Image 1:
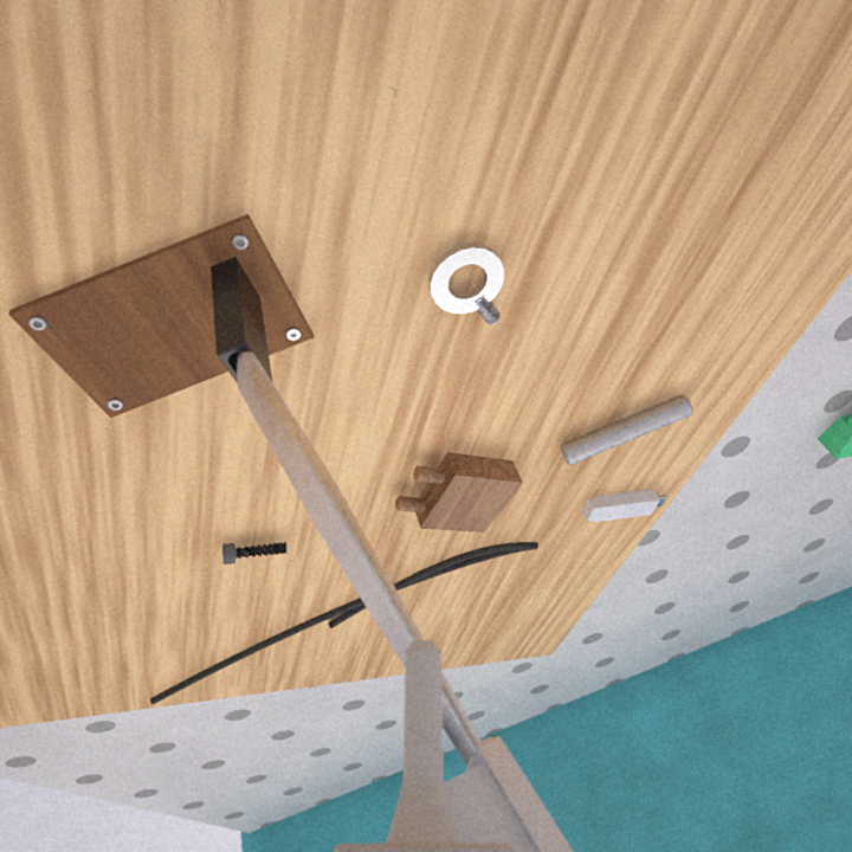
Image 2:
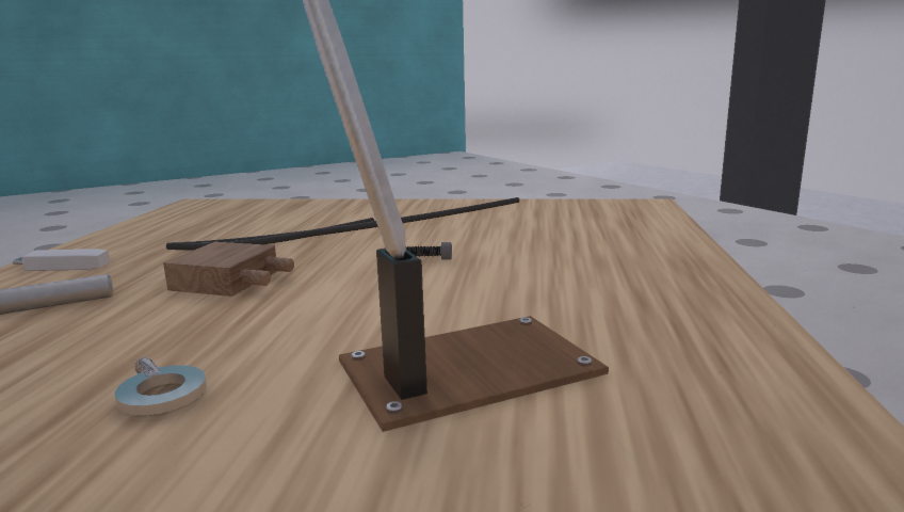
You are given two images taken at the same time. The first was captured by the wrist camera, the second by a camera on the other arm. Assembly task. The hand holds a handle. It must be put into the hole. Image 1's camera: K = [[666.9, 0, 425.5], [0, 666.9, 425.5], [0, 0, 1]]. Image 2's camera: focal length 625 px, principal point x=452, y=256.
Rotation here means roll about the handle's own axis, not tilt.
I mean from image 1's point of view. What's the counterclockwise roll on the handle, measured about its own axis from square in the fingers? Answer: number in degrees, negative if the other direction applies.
-19.1
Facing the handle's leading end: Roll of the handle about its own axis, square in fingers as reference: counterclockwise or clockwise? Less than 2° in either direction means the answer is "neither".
counterclockwise
